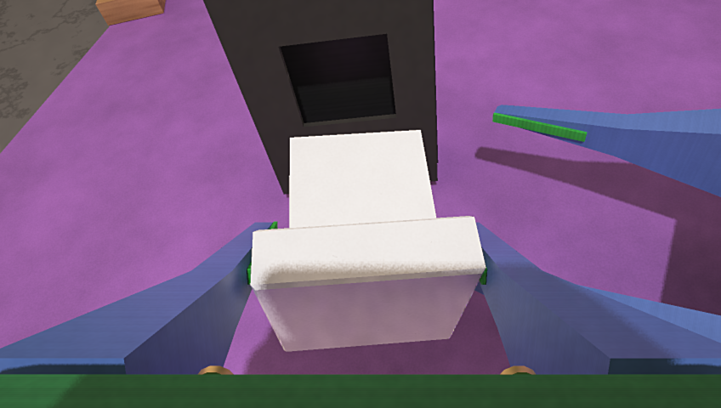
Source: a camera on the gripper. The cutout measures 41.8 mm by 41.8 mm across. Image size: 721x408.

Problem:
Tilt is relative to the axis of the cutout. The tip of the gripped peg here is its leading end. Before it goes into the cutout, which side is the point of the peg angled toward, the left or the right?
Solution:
It's angled toward the left.
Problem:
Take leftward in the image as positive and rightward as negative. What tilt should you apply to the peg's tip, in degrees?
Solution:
-5°
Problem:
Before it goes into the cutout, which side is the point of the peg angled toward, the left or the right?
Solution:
It's angled toward the left.
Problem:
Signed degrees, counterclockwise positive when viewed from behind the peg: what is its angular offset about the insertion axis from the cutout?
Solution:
-8
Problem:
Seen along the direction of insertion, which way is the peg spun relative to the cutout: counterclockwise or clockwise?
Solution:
It's spun clockwise.
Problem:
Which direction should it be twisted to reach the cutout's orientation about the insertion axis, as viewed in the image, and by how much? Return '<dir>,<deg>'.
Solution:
counterclockwise,8
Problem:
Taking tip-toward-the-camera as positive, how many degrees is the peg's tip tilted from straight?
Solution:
7 degrees
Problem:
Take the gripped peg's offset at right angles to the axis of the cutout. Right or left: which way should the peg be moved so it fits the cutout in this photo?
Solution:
left
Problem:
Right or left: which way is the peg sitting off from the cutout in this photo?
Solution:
right
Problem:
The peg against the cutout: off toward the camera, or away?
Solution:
toward the camera
